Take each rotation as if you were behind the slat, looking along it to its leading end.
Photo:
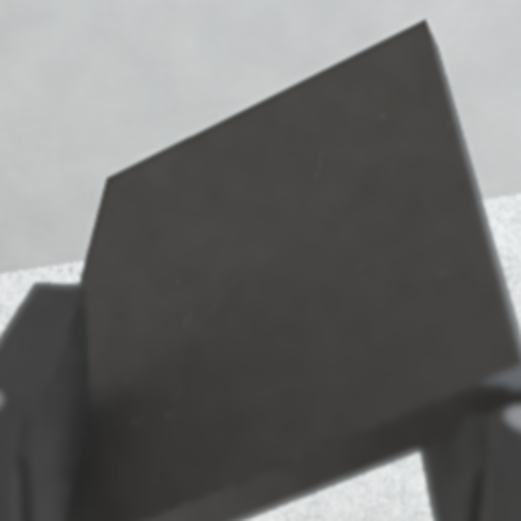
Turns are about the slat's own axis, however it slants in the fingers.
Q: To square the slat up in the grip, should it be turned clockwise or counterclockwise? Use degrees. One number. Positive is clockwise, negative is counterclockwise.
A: +29
